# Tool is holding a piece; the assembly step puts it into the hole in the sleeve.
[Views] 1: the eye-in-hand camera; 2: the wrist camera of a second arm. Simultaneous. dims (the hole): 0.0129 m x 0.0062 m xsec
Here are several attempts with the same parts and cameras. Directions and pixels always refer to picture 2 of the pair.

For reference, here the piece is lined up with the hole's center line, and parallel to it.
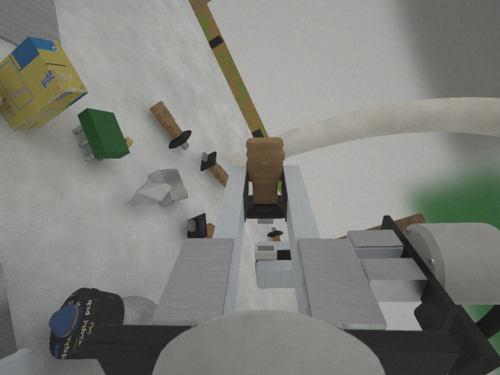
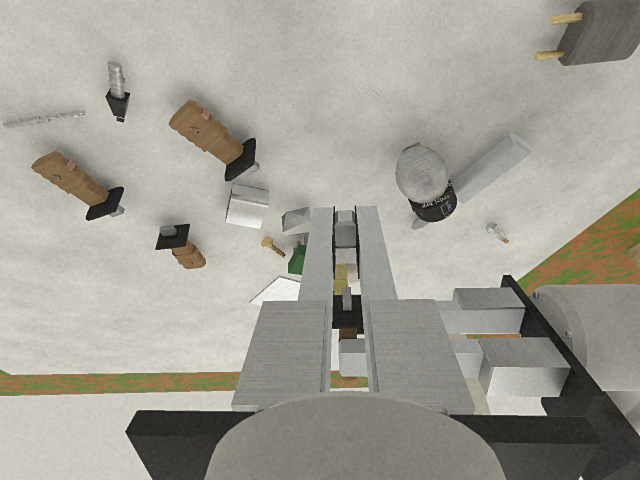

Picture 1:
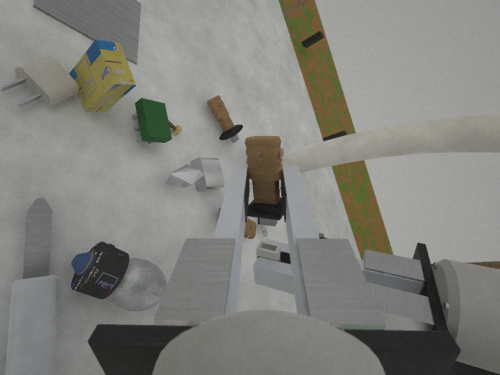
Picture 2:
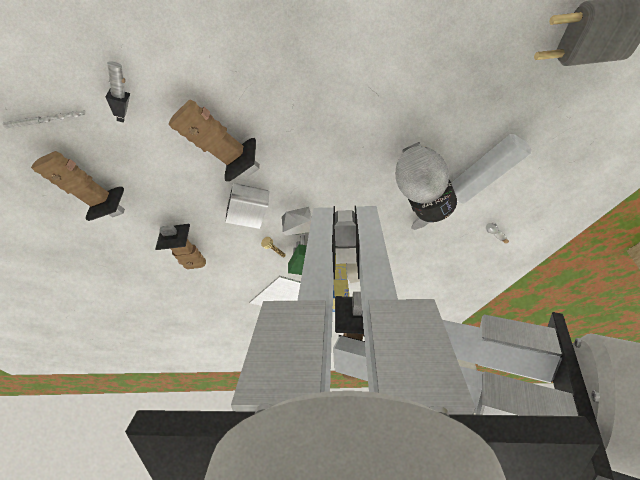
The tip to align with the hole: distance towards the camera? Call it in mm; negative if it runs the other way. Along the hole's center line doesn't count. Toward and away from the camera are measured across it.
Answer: -2.2
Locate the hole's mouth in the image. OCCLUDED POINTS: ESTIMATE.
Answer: (345, 255)
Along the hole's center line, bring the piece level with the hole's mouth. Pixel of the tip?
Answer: (357, 257)
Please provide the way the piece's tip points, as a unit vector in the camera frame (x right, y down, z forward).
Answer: [0.03, -0.83, -0.56]

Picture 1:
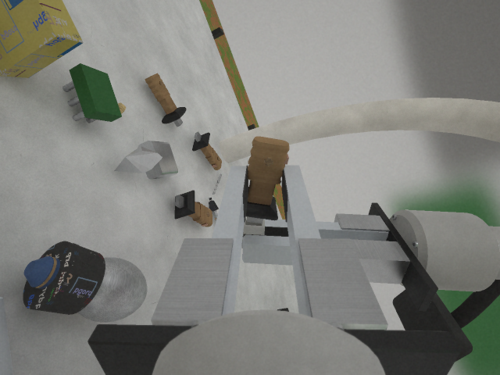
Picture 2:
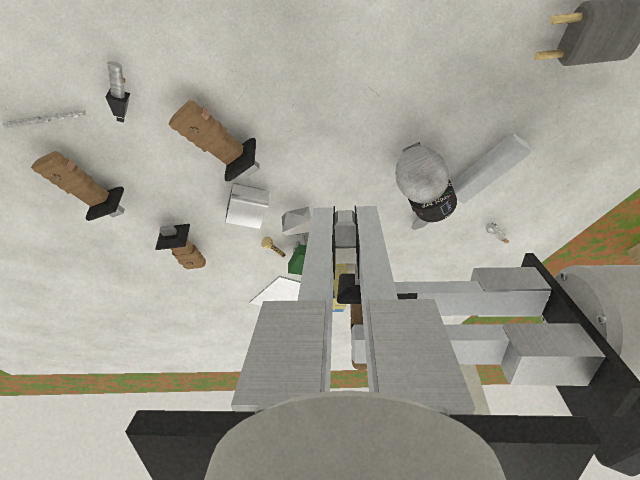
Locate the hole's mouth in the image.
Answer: (345, 255)
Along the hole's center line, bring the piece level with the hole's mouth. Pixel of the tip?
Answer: (359, 255)
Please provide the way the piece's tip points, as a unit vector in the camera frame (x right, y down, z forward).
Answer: [-0.06, -0.93, -0.36]

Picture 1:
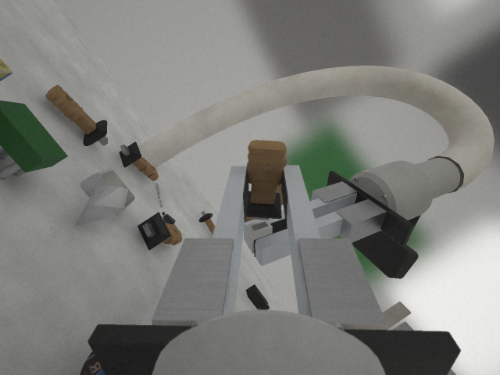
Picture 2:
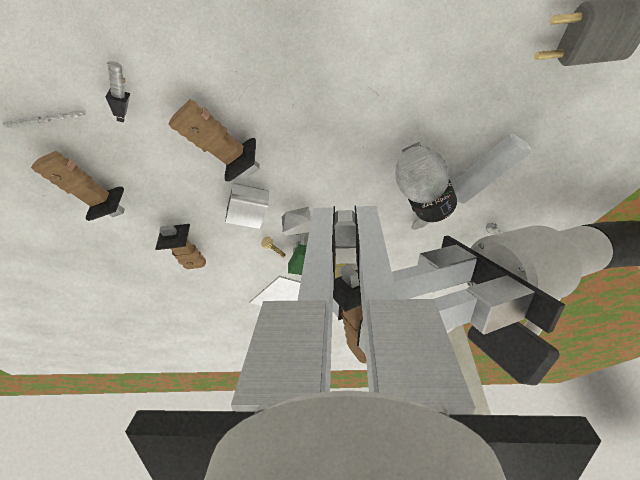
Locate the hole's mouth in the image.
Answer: (345, 255)
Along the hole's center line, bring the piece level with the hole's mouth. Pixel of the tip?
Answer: (348, 255)
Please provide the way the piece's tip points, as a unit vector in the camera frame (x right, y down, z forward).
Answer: [-0.16, -0.87, -0.46]
